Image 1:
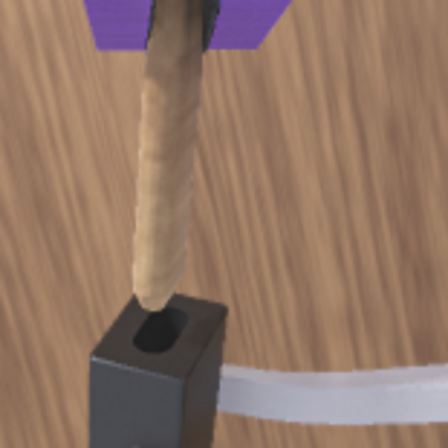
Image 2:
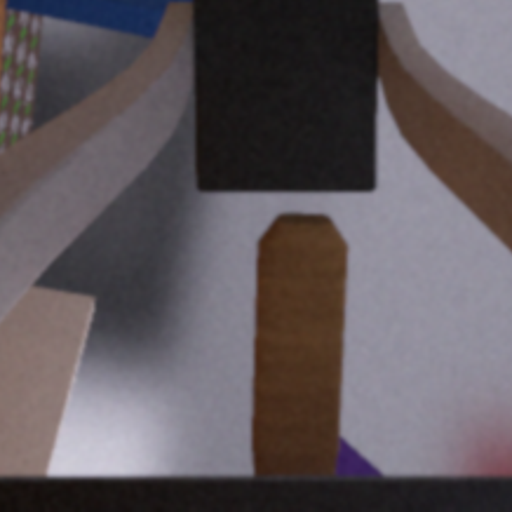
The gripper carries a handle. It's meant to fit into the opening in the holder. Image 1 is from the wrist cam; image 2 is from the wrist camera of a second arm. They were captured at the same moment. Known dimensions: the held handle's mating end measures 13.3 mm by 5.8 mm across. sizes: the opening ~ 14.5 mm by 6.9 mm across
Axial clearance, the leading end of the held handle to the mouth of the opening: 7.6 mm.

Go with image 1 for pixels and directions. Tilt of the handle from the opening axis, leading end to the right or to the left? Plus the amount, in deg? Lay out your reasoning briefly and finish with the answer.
Leading end at (157, 298)
30 mm back along its center line: (170, 117)
If it were straight, that would be at (168, 119)
The difference has a component of 1.4 px to the right
At about 7.0 px/mm, that's 1.4 / 7.0 = 0.2 mm
Its back end leans asin(0.2 / 30) = 0° that way
Answer: 0°
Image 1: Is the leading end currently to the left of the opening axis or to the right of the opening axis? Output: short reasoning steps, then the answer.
Leading end at (157, 298), opening at (161, 329)
Gap along the axis ≈ 7.6 mm
Pushed straight in, it lands at (155, 337)
Its miss has a component of 5.2 px to the left
Scale that way ≈ 5.98 px/mm
Offset = 5.2 / 5.98 = 0.9 mm
Answer: left
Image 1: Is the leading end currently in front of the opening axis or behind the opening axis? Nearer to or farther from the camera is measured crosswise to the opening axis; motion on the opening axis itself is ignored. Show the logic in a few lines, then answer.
Image 1: leading end at (157, 298), opening at (161, 329)
Image 2: leading end at (303, 218), opening at (286, 168)
Let g be the gap along the axis, d the offset away from image 1's camera, and s the offset to the right in image 1
s ≈ -0.9 mm
In image 1 it looks 4.9 mm out along the axis: 0.83 g + 0.56 d = 4.9
In image 2 it looks 2.6 mm across the axis (right is positive): -0.95 d - 0.31 s = 2.6
Solving: g = 7.6 mm, d = -2.4 mm
Answer: in front
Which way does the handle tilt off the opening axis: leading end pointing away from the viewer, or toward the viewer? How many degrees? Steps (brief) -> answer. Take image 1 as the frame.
Leading end at (157, 298)
30 mm back along its center line: (170, 117)
If it were straight, that would be at (168, 119)
The difference has a component of 2.7 px away from the viewer
At about 2.8 px/mm, that's 2.7 / 2.8 = 1.0 mm
Its back end leans asin(1.0 / 30) = 2° that way, so its leading end points toward the viewer
Answer: 2° toward
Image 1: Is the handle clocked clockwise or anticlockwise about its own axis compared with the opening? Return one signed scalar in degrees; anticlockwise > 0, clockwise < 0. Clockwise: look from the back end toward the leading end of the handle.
0
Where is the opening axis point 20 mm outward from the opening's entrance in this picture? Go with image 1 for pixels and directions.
(168, 222)
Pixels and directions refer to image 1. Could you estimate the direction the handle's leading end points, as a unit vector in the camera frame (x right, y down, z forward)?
[0.00, 0.80, 0.60]
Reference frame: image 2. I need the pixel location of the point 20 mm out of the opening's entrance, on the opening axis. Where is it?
(286, 298)
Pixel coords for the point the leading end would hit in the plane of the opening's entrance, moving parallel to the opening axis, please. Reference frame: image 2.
(303, 168)
